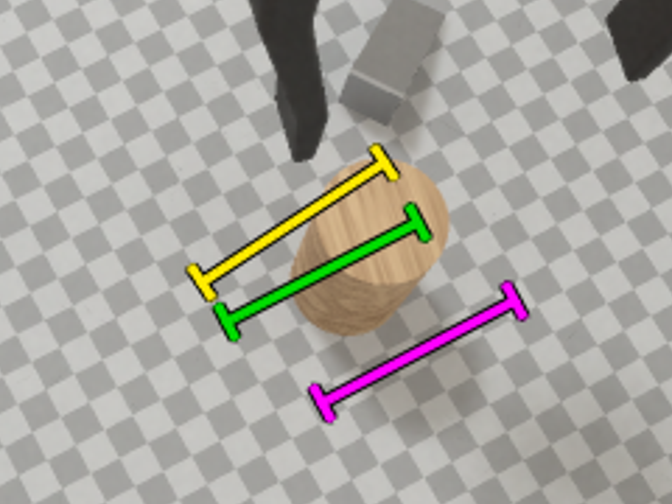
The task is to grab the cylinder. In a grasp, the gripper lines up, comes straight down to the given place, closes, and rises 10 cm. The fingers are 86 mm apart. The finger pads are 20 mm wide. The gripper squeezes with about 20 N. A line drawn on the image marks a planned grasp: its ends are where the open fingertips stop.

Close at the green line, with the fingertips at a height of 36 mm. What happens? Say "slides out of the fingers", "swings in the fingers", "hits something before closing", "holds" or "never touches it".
holds
